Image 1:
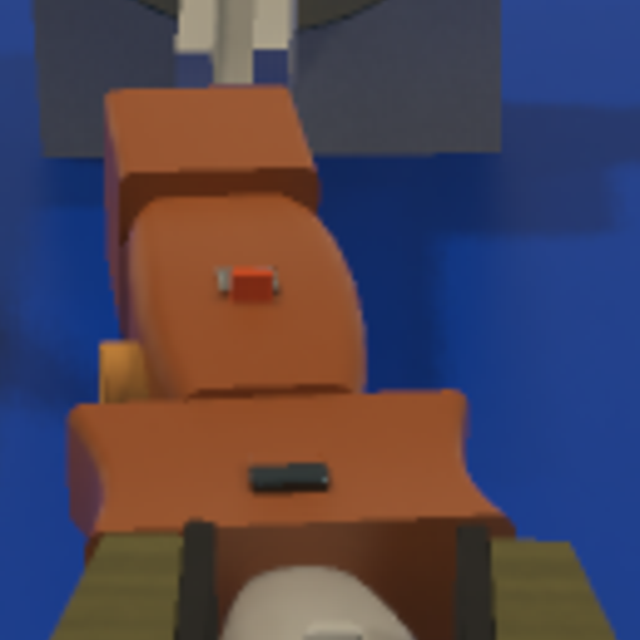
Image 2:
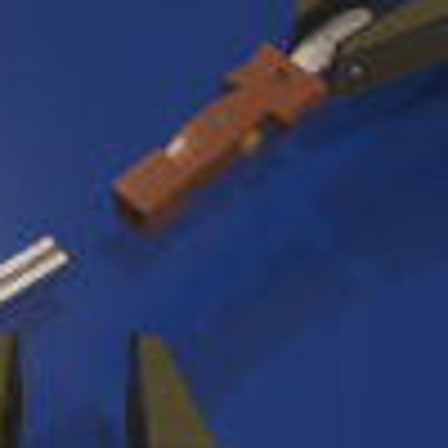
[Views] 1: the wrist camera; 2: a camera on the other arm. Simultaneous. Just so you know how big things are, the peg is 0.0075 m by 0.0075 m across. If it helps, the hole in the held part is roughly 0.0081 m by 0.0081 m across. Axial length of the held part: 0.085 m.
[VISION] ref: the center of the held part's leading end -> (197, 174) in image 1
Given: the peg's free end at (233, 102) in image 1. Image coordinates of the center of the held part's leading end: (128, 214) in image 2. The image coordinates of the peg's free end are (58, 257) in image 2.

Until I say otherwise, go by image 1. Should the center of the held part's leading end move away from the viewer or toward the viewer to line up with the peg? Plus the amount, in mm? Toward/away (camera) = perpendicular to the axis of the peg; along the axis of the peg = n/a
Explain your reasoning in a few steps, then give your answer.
Image 1: leading end at (197, 174), peg at (233, 102)
Image 2: leading end at (128, 214), peg at (58, 257)
Let g be the gap along the axis, d the offset away from image 1's camera, and s the offset to the right in image 1
s ≈ -1.9 mm
In image 1 it looks 4.6 mm out along the axis: 0.39 g + 0.92 d + 0.01 s = 4.6
In image 2 it looks 18.7 mm out along the axis: 0.95 g - 0.26 d - 0.18 s = 18.7
Solving: g = 18.5 mm, d = -2.8 mm
Answer: away, 2.8 mm
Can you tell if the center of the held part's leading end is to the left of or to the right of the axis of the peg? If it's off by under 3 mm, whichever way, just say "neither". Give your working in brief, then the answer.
Leading end at (197, 174), peg at (233, 102)
Gap along the axis ≈ 18.5 mm
Pushed straight on, it lands at (208, 61)
Its miss has a component of 28.2 px to the left
Scale that way ≈ 15.12 px/mm
Offset = 28.2 / 15.12 = 1.9 mm
Answer: neither
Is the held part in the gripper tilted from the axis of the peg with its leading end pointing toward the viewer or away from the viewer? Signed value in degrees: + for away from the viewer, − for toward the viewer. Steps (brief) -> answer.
If it were straight, the held part would be seen about 24° from end-on
It's seen about 21° from end-on
Its back end leans 24 - 21 = 3° toward the viewer, so its leading end points away from the viewer
Answer: 3
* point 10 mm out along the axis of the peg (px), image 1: (228, 163)
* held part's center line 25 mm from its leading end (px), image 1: (236, 329)
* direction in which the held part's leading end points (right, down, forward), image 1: [-0.13, -0.45, 0.88]
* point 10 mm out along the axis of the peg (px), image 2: (94, 235)
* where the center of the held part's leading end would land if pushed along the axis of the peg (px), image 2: (62, 254)
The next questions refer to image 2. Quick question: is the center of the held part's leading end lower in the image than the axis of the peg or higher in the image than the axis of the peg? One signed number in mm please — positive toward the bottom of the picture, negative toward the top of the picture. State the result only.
0.0
